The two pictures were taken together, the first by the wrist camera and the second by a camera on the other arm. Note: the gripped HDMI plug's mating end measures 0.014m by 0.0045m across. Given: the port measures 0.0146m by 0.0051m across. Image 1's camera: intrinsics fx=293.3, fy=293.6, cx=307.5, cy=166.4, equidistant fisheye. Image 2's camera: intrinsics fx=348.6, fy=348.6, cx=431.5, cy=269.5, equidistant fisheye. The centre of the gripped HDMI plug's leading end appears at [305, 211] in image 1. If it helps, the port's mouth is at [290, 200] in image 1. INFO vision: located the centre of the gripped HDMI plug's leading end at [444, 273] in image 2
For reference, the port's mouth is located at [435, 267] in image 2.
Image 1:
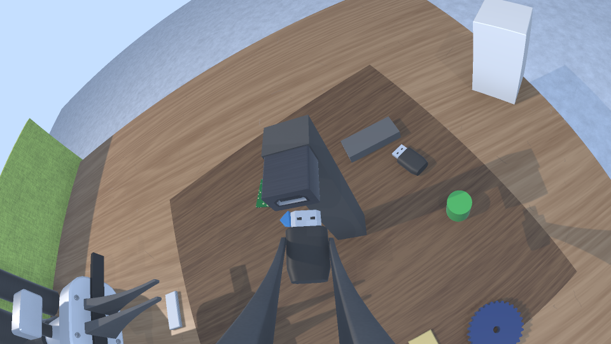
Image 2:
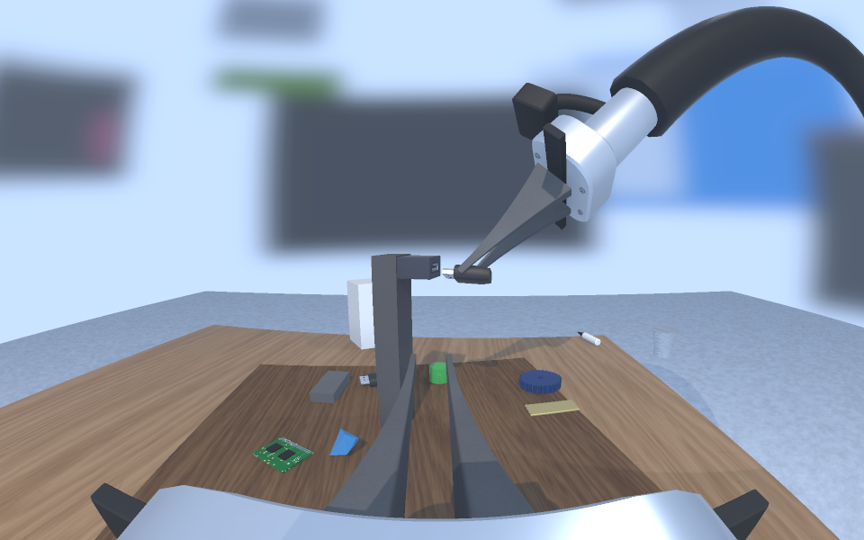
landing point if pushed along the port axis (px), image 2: [437, 272]
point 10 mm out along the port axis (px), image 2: [448, 267]
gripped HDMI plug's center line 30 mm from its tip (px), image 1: [309, 274]
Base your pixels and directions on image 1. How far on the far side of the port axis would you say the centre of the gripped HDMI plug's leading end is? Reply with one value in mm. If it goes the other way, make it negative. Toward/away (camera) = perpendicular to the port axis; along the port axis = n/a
2.1
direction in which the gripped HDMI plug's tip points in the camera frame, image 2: [-0.95, -0.06, 0.30]
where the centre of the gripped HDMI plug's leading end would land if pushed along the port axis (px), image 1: [305, 202]
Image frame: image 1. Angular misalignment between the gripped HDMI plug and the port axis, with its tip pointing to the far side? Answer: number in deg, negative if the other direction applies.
-1.7
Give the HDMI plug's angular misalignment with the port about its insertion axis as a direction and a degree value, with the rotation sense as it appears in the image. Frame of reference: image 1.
clockwise 22.0 deg
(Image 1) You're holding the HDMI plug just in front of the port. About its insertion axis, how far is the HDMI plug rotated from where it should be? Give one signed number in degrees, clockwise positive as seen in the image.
+22.0°
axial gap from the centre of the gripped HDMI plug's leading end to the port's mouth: 4.9 mm
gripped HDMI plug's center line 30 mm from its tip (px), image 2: [485, 275]
